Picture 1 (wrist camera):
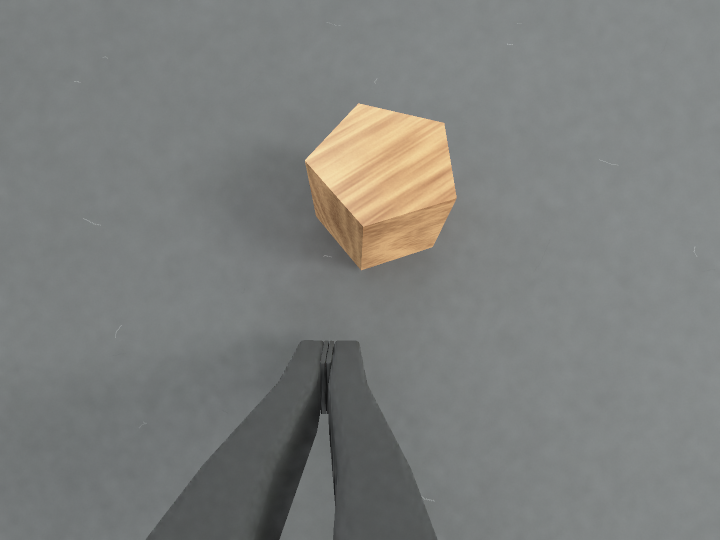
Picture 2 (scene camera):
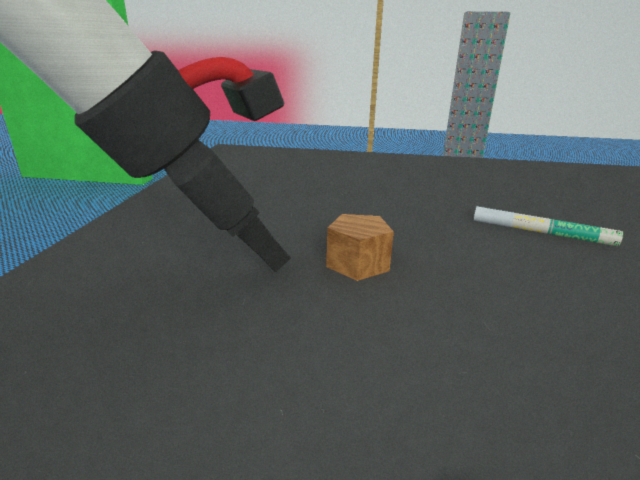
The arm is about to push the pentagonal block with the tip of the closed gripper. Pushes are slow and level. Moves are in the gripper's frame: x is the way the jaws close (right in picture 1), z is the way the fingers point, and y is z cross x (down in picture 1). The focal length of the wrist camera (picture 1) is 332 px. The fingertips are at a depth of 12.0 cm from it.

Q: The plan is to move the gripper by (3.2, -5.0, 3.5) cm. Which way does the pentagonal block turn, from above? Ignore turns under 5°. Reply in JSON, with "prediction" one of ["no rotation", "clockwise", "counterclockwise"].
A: {"prediction": "counterclockwise"}

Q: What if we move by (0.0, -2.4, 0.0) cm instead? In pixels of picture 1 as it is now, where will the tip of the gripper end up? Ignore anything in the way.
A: (329, 299)

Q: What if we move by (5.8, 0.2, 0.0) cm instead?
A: (489, 370)

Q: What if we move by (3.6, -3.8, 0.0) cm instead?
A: (434, 262)

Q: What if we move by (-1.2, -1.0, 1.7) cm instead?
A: (302, 319)
